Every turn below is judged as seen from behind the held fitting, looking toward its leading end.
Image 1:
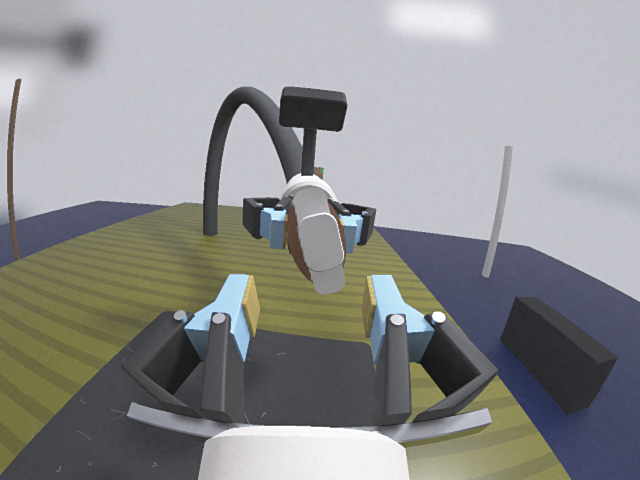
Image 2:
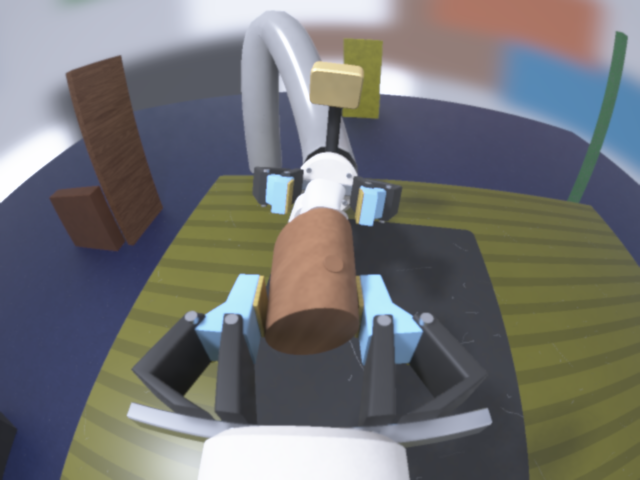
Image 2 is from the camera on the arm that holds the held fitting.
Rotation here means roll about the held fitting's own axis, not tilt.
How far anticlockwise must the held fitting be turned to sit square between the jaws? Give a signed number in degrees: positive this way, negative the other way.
18
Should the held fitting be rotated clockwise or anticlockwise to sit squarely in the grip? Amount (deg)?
18 degrees anticlockwise
